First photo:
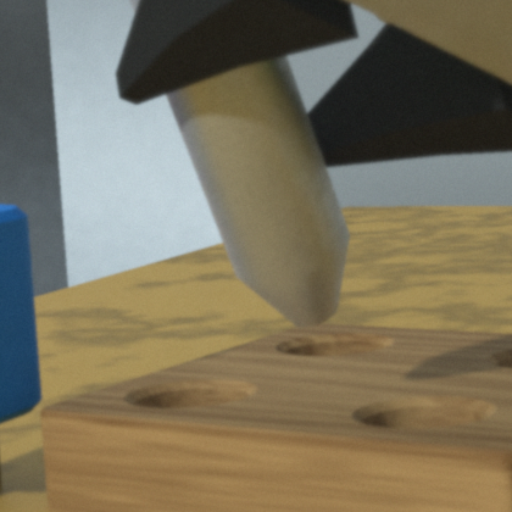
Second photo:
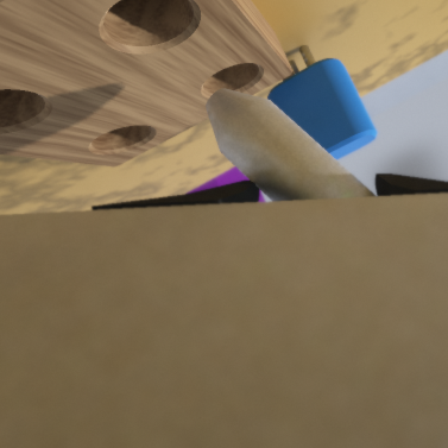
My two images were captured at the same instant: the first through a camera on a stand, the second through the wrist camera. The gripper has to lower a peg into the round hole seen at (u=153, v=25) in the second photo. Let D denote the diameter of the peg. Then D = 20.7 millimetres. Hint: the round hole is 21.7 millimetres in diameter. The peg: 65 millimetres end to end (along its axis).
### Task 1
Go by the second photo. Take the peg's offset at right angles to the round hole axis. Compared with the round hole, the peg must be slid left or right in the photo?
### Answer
Left
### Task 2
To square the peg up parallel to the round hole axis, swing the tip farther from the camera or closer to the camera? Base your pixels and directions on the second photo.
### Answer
Closer
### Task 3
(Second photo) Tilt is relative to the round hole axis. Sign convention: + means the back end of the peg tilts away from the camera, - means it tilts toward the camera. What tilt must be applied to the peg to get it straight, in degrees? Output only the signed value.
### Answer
+4
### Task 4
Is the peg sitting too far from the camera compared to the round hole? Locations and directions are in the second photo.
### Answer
Yes
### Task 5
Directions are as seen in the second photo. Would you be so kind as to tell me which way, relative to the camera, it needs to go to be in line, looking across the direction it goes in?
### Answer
Toward the camera
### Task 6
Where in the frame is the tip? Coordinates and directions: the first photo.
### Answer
[315, 314]
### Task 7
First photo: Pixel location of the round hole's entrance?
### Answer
[424, 411]
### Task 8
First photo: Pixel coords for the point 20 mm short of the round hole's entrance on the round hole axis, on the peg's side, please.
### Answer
[418, 295]
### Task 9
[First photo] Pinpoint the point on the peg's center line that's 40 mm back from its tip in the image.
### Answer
[238, 108]
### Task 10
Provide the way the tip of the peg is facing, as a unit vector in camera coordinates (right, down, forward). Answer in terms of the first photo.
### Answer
[0.30, 0.86, 0.41]
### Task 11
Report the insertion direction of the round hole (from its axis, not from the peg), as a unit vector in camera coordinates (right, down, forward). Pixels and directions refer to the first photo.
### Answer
[0.05, 0.99, 0.13]
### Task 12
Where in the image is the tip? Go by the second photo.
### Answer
[216, 99]
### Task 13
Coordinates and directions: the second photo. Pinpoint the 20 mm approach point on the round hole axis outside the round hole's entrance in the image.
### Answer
[181, 94]
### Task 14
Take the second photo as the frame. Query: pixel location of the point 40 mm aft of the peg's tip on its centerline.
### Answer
[316, 191]
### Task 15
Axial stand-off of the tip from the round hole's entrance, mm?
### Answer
16.0 mm
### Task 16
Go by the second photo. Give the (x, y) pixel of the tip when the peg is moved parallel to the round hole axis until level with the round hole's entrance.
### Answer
[196, 52]
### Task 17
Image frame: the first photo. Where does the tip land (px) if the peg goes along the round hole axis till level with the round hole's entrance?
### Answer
[320, 404]
